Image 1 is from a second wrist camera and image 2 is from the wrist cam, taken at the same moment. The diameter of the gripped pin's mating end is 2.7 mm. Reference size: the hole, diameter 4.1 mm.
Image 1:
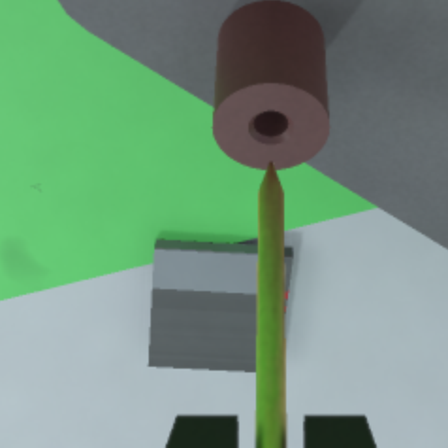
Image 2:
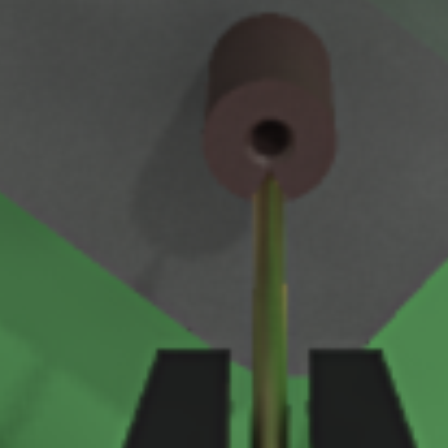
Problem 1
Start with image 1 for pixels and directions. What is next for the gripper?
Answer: It's lined up and straight, so slide it straight in.
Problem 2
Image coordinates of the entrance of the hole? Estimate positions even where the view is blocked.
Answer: [271, 127]
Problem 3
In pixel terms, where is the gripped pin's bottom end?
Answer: [271, 162]
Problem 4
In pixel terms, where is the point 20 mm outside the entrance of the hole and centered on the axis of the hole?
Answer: [271, 280]
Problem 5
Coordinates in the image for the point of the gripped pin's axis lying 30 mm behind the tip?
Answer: [271, 432]
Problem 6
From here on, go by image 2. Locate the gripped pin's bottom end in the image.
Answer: [269, 172]
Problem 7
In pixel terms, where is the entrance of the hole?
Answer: [269, 142]
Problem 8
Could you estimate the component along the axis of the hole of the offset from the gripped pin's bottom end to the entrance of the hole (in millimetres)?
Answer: 5.1 mm
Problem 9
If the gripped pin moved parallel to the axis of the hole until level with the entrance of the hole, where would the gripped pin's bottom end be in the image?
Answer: [269, 142]
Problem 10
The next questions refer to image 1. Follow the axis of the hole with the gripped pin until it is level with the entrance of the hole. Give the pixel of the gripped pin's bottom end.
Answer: [271, 127]
